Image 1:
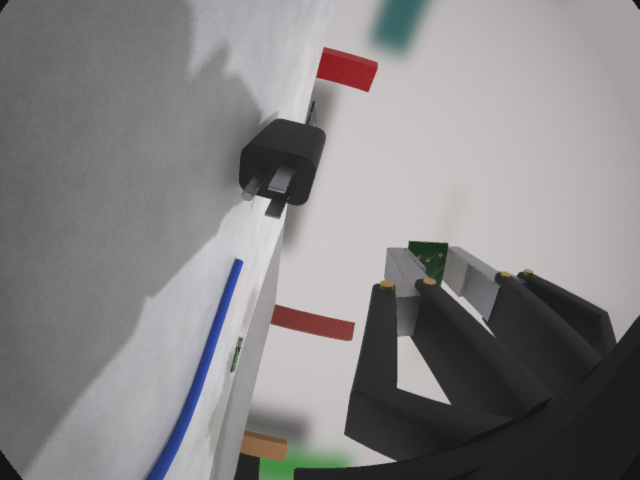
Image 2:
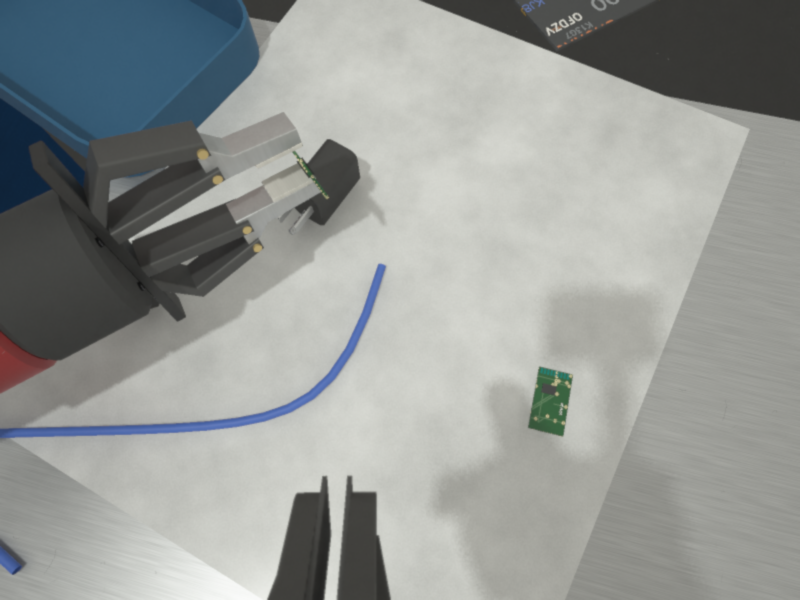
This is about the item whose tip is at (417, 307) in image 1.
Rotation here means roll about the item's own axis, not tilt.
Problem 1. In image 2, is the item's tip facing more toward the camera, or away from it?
toward
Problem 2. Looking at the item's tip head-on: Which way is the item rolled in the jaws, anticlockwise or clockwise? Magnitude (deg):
12° anticlockwise
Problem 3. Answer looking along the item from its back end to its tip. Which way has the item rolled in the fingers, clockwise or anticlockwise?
clockwise
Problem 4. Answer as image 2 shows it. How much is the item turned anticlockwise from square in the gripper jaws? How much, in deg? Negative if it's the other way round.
12
